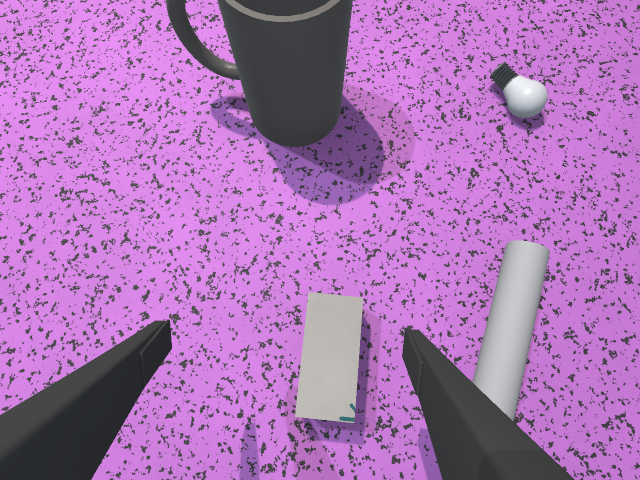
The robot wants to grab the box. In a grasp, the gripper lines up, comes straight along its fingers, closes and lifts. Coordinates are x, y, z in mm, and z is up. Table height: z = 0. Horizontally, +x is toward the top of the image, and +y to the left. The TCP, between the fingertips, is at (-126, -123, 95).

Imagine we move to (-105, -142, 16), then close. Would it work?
Yes

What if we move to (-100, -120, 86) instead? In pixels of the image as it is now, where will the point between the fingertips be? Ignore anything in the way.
(284, 272)

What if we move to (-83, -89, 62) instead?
(224, 245)
